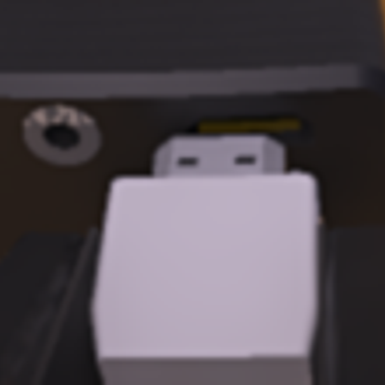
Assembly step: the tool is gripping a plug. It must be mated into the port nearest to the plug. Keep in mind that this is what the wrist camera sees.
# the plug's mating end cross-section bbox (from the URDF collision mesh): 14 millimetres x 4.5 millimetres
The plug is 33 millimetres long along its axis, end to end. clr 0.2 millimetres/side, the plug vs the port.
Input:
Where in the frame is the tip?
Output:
(220, 151)
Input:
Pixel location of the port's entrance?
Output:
(249, 131)
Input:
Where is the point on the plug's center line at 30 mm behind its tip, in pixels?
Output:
(208, 357)
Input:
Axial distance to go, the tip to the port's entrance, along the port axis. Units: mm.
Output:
2.7 mm
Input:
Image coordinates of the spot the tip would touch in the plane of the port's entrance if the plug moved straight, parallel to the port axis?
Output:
(220, 135)
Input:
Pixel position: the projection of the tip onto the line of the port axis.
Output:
(249, 147)
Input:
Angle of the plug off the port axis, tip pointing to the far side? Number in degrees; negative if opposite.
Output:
-1
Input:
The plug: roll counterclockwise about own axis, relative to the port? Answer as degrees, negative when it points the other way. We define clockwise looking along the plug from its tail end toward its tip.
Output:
1
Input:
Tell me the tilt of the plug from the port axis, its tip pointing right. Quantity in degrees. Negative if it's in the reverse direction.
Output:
2
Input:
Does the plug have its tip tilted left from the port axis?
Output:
no
